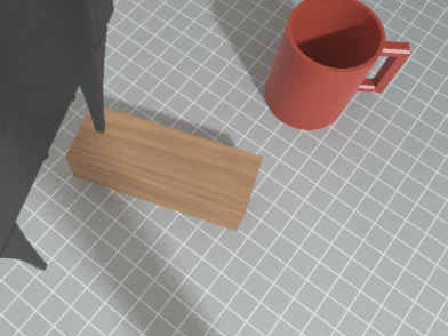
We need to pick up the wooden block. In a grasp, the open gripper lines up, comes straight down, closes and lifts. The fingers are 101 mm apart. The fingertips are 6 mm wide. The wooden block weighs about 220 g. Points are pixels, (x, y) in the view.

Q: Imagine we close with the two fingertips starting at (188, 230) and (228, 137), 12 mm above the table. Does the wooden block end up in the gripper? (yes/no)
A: yes
